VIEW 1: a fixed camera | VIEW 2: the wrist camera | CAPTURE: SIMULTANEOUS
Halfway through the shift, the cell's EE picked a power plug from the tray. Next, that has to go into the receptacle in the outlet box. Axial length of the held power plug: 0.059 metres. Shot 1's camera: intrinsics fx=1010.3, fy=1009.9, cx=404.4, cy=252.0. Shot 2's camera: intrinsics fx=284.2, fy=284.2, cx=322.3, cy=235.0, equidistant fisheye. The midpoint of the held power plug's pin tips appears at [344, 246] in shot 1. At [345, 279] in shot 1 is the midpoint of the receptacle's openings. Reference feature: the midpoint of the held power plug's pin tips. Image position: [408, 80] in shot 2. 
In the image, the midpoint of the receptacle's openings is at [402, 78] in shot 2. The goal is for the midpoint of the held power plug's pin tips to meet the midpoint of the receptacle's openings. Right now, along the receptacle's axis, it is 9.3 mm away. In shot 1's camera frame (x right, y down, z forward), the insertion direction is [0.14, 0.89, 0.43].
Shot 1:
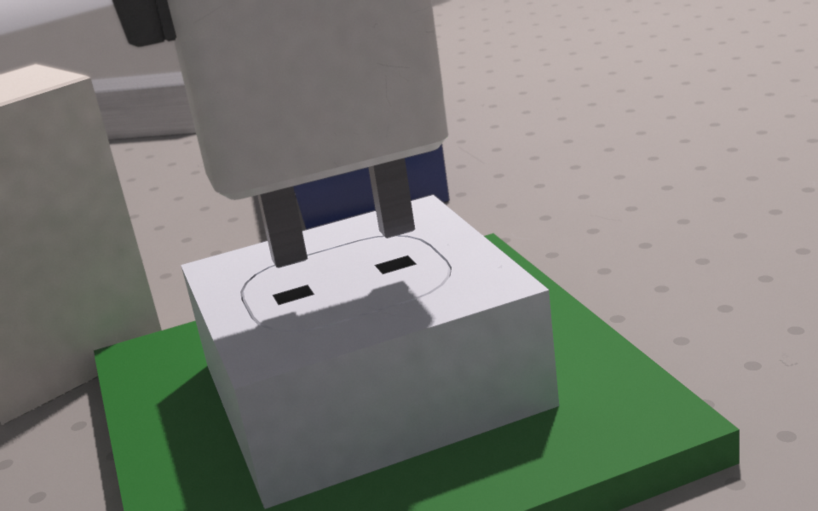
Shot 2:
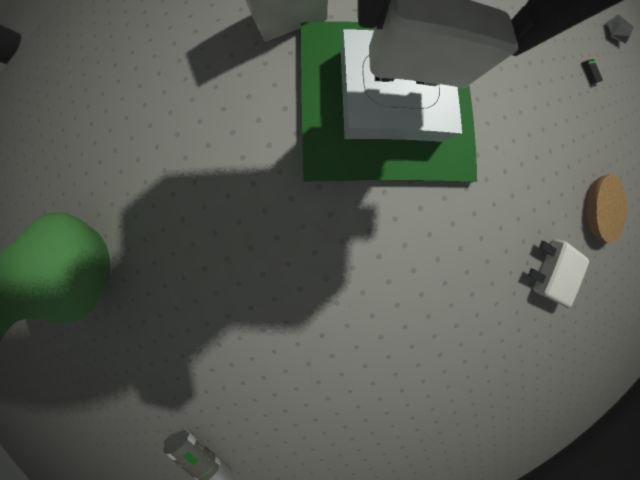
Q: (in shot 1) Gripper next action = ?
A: Move the power plug 1.1 mm left and 4.7 mm away from the camera. Then slide it straight in.
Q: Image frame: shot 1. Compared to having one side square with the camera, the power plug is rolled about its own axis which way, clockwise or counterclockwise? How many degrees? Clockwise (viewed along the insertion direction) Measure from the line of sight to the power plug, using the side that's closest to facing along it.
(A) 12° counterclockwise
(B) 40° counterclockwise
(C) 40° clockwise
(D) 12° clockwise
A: A
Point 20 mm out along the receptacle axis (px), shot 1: [328, 188]
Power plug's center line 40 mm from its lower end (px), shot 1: [307, 45]
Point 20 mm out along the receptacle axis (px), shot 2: [413, 62]
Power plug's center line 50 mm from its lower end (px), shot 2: [449, 27]
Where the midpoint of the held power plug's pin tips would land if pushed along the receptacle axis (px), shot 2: [403, 86]
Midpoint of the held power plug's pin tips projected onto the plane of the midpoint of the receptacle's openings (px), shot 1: [352, 288]
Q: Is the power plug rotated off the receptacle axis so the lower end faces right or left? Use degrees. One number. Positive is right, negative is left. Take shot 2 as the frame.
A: 0
